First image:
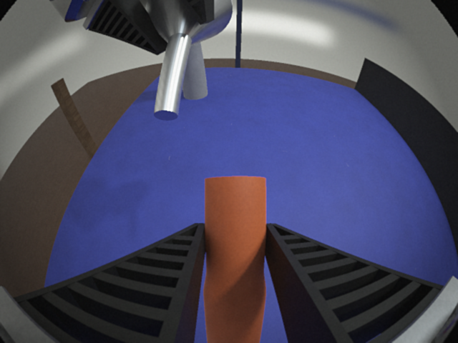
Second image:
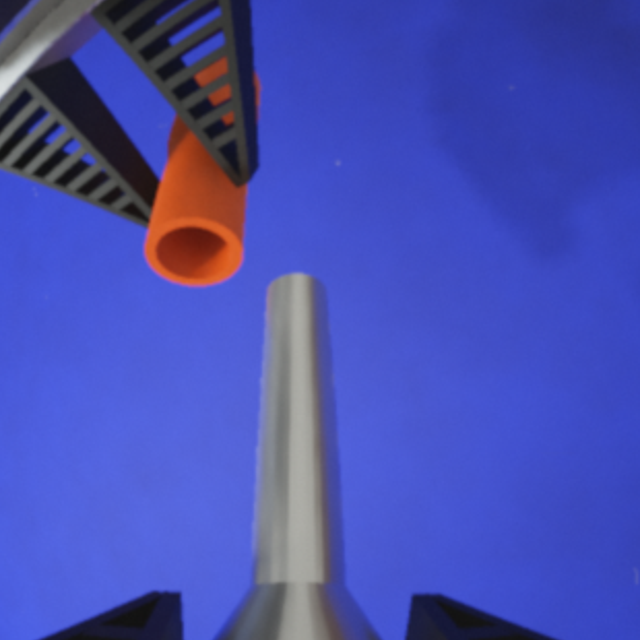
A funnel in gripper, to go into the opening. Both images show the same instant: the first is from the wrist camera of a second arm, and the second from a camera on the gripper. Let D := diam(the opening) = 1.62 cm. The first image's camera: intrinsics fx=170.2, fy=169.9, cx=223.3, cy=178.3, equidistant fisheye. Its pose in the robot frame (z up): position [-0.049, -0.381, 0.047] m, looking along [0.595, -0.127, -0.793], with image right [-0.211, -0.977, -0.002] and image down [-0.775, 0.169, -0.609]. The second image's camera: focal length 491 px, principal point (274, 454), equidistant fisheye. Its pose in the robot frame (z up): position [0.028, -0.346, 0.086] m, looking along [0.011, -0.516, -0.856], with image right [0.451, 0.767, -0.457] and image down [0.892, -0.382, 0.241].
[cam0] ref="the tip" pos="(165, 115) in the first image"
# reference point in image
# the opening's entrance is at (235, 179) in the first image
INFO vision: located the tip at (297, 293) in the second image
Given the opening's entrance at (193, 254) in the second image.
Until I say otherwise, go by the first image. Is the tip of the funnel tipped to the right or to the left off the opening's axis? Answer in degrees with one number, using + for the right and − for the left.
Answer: -1

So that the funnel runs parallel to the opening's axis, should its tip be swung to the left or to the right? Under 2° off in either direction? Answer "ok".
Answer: ok
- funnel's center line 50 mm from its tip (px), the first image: (181, 34)
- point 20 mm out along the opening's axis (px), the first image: (234, 124)
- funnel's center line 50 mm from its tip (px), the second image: (297, 636)
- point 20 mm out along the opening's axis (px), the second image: (182, 329)
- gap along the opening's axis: 24.0 mm
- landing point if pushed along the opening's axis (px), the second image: (294, 198)
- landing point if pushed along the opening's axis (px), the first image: (161, 179)

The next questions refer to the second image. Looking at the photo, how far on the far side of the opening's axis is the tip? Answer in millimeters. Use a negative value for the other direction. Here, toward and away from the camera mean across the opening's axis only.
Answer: -17.2
